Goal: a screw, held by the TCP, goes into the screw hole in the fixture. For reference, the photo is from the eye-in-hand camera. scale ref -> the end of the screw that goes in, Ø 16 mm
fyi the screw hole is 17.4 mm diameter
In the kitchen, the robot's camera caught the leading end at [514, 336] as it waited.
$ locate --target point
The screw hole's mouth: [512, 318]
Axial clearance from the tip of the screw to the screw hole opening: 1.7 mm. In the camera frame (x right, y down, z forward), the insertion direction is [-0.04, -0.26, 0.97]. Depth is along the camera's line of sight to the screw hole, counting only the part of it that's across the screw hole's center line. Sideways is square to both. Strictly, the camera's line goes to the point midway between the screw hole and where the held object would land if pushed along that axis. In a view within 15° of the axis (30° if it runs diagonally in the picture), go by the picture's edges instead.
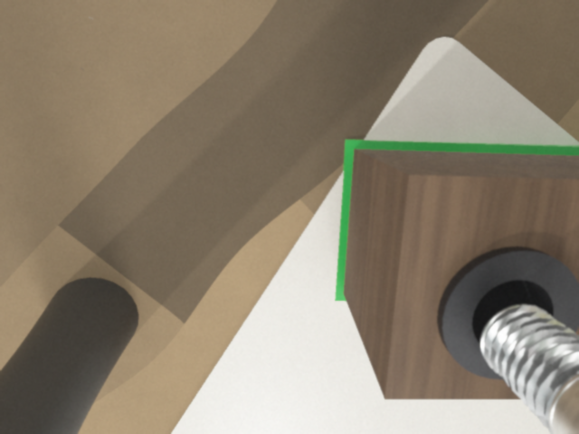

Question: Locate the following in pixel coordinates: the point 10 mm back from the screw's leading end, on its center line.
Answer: [548, 366]
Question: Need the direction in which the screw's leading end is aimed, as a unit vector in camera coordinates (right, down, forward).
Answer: [-0.08, -0.26, 0.96]
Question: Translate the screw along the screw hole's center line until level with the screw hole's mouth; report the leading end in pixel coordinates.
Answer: [510, 332]
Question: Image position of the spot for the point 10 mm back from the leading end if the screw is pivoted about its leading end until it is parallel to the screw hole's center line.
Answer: [546, 366]
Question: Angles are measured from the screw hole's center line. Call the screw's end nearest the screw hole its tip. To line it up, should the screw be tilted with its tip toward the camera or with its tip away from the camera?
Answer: Tilt it 1.7° with its tip away from the camera.
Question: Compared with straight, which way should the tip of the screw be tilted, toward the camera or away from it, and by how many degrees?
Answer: Away from the camera, 1.7°
